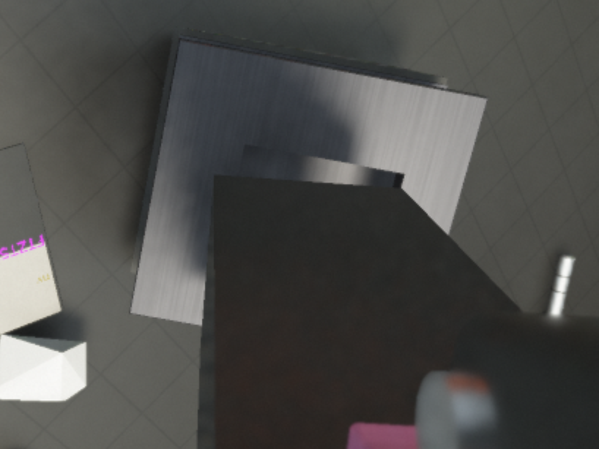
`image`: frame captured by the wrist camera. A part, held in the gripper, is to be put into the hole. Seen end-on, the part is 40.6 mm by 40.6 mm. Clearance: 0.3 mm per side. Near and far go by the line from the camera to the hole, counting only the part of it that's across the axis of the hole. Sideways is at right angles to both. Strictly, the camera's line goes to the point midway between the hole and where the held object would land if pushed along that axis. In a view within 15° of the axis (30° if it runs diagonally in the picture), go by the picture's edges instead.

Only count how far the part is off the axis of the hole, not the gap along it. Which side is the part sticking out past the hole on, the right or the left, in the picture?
left
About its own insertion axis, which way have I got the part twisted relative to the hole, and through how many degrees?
Counterclockwise, through 7 degrees.
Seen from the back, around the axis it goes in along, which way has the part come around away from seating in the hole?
Counterclockwise
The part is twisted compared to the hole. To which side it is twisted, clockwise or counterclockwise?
Counterclockwise
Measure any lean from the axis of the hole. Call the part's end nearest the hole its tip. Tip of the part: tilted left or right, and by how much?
Right by 2°
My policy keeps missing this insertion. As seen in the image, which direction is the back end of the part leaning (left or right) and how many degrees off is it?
Left, 2 degrees
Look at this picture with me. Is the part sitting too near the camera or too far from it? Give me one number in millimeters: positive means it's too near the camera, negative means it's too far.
+3 mm
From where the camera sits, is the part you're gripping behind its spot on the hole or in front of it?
In front
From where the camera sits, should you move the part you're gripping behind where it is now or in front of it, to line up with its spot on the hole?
Behind
